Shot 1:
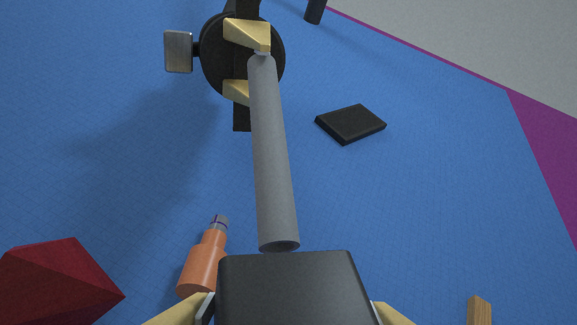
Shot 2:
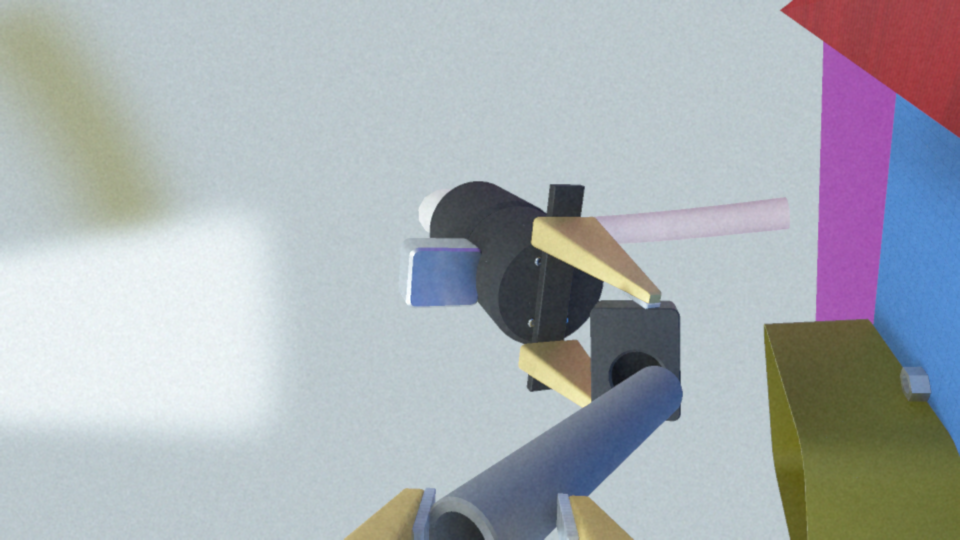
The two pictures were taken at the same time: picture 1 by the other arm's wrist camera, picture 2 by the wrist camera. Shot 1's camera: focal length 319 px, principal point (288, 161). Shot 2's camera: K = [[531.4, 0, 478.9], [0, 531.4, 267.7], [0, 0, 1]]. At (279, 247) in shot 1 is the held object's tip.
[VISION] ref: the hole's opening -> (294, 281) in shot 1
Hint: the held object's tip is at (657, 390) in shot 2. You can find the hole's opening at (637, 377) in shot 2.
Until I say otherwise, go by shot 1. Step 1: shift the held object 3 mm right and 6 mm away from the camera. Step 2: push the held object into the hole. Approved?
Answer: No. That move goes the wrong way. Swing the held object's tail end 6° left and 18° away from the camera, pivoting on its leading end. Shift the held object 3 mm right and 6 mm towards the camera. Then slide it straight in.
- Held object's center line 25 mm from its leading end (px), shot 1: (274, 191)
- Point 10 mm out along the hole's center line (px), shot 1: (288, 257)
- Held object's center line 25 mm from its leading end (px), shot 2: (631, 411)
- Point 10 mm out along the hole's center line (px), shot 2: (637, 384)
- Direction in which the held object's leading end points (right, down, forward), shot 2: [0.58, -0.06, 0.81]
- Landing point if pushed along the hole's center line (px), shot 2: (655, 376)
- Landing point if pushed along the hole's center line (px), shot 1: (288, 292)
